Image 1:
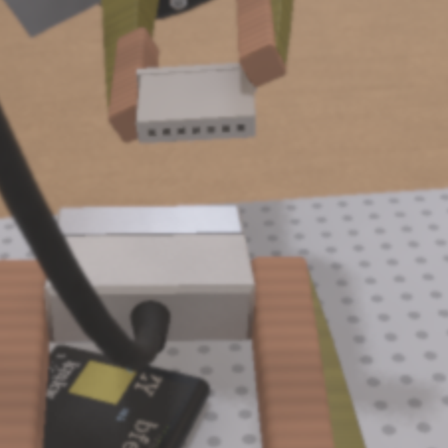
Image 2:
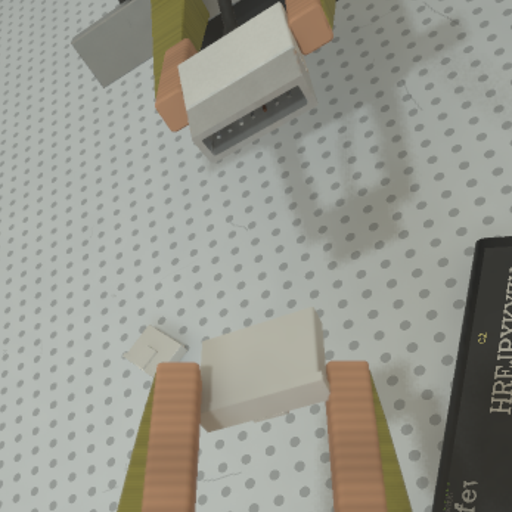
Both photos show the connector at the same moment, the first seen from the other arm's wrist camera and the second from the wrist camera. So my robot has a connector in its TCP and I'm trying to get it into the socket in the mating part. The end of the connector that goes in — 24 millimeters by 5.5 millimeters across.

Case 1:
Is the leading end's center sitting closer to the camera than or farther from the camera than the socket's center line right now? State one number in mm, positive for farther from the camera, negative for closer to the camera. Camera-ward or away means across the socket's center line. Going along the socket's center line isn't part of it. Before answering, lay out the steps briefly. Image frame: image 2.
Image 2: leading end at (261, 332), socket at (254, 122)
Image 1: leading end at (196, 130), socket at (149, 233)
Let g be the gap along the axis, d the offset away from image 2's camera, and s the offset to the right in image 2
s ≈ -8.4 mm
In image 2 it looks 37.0 mm out along the axis: 0.68 g + 0.73 d + 0.03 s = 37.0
In image 1 it looks 20.7 mm out along the axis: 0.46 g - 0.84 d - 0.3 s = 20.7
Solving: g = 49.1 mm, d = 5.3 mm
So: 5.3
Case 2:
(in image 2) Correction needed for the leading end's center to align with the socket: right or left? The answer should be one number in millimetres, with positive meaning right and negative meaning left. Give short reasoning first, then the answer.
Leading end at (261, 332), socket at (254, 122)
Gap along the axis ≈ 48.9 mm
Pushed straight in, it lands at (221, 149)
Its miss has a component of 37.9 px left
Scale that way ≈ 4.49 px/mm
Offset = 37.9 / 4.49 = 8.4 mm
So: 8.4
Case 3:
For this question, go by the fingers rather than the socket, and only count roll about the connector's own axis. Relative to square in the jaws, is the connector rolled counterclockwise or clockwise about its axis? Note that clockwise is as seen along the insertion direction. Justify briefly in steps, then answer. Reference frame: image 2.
Across its leading end, its midline runs from (207, 349) to (318, 314)
Square in the fingers, that would run from (200, 332) to (321, 331)
So it's rolled about 24° counterclockwise
So: Counterclockwise
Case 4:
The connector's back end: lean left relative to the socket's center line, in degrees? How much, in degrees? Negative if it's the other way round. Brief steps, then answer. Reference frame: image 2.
Leading end at (261, 332)
10 mm back along its center line: (261, 370)
If it were straight, that would be at (270, 376)
The difference has a component of 7.3 px left
At about 5.22 px/mm, that's 7.3 / 5.22 = 1.4 mm
Its back end leans asin(1.4 / 10) = 8° that way, so its leading end points right
So: 8
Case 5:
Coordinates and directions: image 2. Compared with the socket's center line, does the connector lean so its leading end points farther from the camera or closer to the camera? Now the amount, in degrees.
14 degrees farther
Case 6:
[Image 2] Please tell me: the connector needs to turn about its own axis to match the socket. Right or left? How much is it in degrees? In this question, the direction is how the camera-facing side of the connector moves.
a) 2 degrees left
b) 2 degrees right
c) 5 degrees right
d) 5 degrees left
d
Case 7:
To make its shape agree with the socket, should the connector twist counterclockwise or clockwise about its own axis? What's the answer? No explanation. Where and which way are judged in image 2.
Counterclockwise
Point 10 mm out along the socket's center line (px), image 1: (148, 205)
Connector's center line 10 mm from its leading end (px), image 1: (196, 101)
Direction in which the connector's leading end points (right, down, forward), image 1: [-0.03, 0.75, -0.66]
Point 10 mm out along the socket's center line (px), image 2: (262, 156)
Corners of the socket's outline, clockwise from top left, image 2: (201, 140), (298, 84), (309, 103), (214, 156)
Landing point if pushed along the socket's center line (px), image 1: (211, 245)
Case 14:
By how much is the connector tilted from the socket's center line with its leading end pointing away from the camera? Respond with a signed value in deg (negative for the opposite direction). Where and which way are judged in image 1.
15
